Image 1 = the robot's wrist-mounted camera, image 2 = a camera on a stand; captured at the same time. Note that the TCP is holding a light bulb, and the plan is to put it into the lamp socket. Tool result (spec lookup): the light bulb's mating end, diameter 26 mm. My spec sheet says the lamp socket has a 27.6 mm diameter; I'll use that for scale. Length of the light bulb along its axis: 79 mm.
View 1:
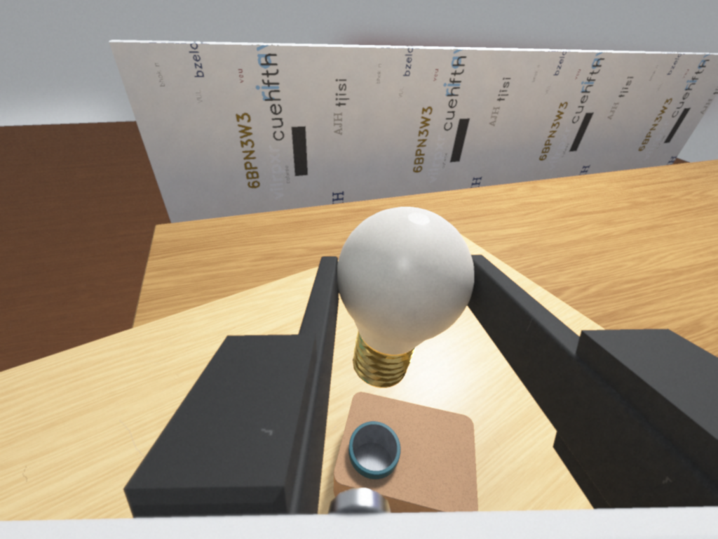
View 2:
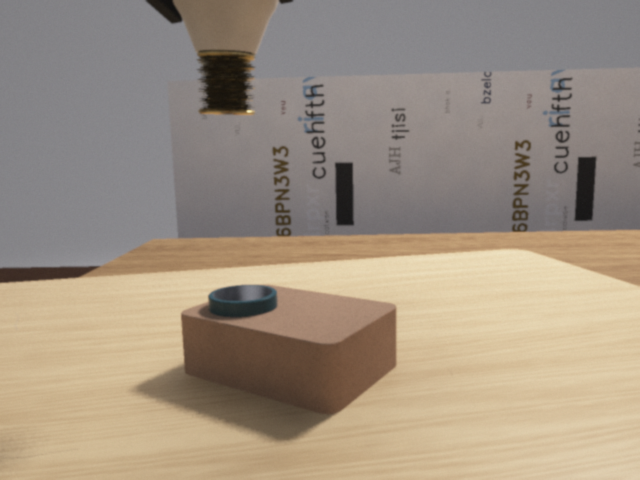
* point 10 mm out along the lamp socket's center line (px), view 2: [241, 271]
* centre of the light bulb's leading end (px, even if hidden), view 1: [379, 364]
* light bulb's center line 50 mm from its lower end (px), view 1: [400, 286]
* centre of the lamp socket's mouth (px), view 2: [242, 292]
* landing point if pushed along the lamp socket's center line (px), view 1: [368, 444]
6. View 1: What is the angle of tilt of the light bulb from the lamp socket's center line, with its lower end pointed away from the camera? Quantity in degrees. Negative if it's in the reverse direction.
1.2
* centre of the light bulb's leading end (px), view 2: [226, 114]
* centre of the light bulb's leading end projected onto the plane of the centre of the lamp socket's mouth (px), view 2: [236, 291]
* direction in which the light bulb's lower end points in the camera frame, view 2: [-0.03, 0.97, 0.22]
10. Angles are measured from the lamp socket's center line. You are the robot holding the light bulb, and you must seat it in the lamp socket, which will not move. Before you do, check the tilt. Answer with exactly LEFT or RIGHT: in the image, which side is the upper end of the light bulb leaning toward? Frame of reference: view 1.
RIGHT
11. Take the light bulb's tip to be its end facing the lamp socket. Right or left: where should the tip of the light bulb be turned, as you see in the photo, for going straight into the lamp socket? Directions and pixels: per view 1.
right
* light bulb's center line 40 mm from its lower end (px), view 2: [225, 18]
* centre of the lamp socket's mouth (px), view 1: [374, 446]
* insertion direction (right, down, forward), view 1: [-0.05, 0.78, 0.62]
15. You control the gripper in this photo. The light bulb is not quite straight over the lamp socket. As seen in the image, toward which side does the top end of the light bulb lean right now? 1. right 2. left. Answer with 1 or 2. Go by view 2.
1
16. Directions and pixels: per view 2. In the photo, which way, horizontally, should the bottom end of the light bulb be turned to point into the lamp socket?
Right
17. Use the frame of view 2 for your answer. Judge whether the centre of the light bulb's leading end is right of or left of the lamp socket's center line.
left
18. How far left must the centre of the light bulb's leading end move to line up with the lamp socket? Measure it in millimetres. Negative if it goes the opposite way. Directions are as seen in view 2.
-3.0
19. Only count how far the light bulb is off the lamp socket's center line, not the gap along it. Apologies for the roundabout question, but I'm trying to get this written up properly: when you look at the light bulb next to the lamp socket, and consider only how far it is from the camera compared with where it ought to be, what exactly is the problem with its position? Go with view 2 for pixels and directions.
It's too far from the camera
